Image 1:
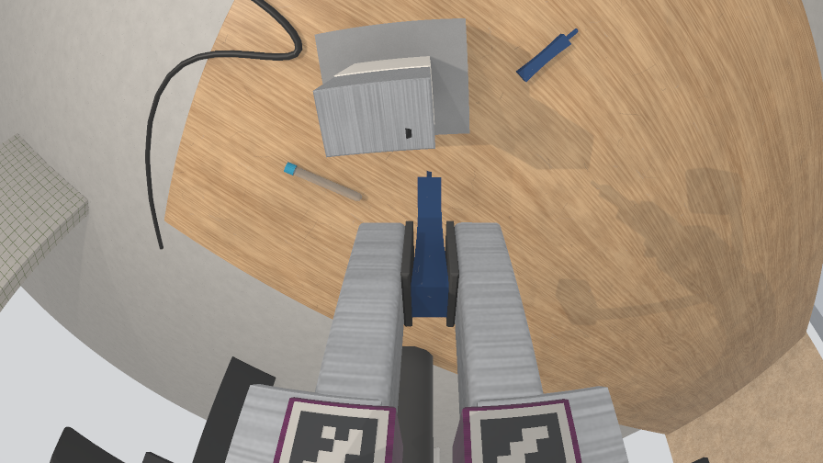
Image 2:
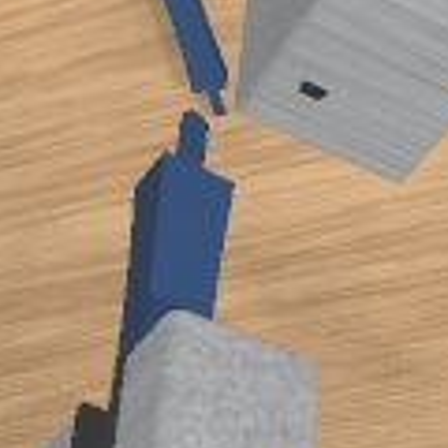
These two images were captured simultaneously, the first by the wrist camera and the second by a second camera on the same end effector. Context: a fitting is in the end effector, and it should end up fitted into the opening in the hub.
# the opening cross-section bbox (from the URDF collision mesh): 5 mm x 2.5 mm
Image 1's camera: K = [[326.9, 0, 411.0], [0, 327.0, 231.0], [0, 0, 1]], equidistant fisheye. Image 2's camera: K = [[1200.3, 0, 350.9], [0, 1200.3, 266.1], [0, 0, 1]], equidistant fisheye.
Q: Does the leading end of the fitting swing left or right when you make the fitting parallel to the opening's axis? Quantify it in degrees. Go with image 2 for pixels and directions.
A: 0 degrees
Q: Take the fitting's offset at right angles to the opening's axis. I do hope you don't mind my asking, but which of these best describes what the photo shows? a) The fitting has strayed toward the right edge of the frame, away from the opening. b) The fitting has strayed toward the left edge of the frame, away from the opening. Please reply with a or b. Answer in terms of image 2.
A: b
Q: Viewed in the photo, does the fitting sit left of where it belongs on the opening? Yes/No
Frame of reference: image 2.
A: Yes
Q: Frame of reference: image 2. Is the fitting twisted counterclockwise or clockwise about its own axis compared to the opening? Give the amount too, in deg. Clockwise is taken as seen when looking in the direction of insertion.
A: 4 degrees clockwise
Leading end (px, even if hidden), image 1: (429, 173)
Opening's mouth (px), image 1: (408, 133)
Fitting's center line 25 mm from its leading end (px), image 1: (429, 204)
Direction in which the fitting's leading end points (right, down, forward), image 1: [0.04, -0.59, 0.81]
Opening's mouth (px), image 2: (312, 90)
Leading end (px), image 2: (194, 114)
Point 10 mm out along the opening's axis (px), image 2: (310, 136)
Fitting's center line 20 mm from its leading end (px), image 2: (180, 213)
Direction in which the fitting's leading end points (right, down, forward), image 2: [0.00, -0.76, 0.65]
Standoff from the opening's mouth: 7.2 mm
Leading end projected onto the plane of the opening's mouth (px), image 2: (198, 82)
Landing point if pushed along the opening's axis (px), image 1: (428, 166)
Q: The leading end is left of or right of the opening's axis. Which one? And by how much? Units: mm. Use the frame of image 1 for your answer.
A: 9.3 mm right
